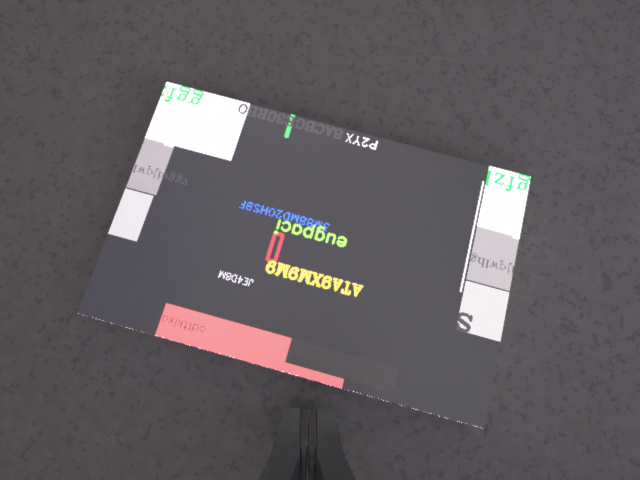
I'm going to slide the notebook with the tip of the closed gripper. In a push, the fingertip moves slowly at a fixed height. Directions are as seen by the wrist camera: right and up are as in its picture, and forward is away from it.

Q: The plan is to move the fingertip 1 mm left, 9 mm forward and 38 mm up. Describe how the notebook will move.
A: It slides along with almost no turn.

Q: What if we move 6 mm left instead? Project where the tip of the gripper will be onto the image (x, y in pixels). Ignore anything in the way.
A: [290, 426]

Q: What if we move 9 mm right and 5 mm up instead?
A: [336, 411]
